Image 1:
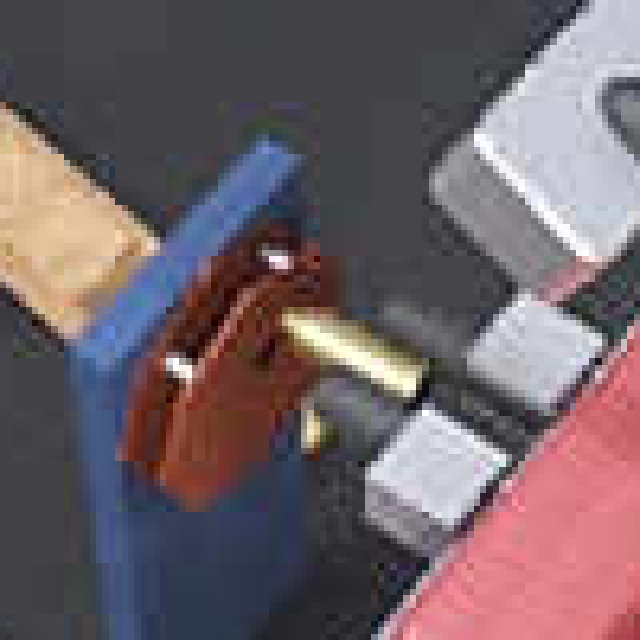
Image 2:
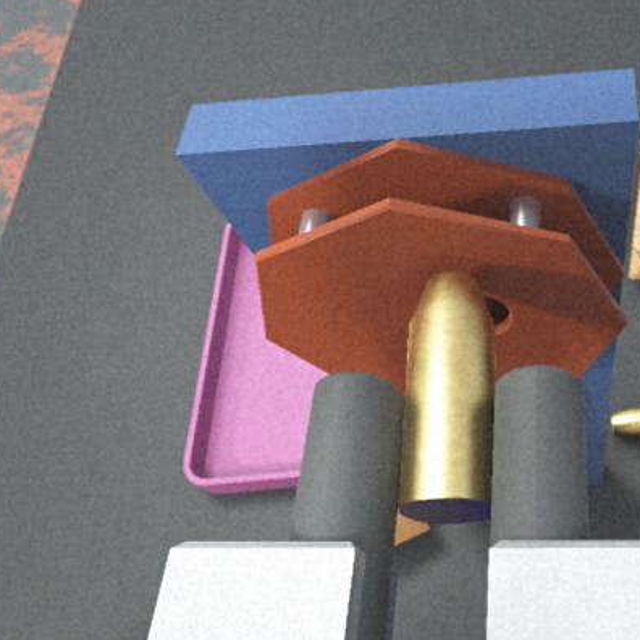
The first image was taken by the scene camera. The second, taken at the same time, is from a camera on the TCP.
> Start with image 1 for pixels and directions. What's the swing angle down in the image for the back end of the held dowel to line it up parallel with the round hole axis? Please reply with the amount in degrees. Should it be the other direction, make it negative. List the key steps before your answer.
Tip at (285, 320)
30 mm back along its center line: (397, 380)
If it were straight, that would be at (394, 387)
The difference has a component of 7.1 px up in the image
At about 4.53 px/mm, that's 7.1 / 4.53 = 1.6 mm
Its back end leans asin(1.6 / 30) = 3° that way, so its tip points down in the image
So: 3
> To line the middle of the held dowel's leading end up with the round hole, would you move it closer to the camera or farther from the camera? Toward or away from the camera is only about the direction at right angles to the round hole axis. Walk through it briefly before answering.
Image 1: tip at (285, 320), round hole at (275, 349)
Image 2: tip at (453, 287), round hole at (471, 317)
Let g be the gap along the axis, d the offset away from image 1's camera, and s the offset downward in image 1
s ≈ -6.9 mm
In image 1 it looks -1.3 mm out along the axis: 0.94 g + 0.34 d = -1.3
In image 2 it looks -3.1 mm across the axis (right is positive): 0.63 d - 0.78 s = -3.1
Solving: g = 3.5 mm, d = -13.5 mm
So: Farther
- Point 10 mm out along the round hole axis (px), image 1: (310, 371)
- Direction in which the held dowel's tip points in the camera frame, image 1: [-0.83, -0.49, 0.27]
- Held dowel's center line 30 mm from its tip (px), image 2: (449, 467)
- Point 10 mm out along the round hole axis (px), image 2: (469, 366)
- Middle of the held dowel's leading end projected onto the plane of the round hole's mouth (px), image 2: (454, 268)
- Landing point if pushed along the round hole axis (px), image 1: (273, 312)
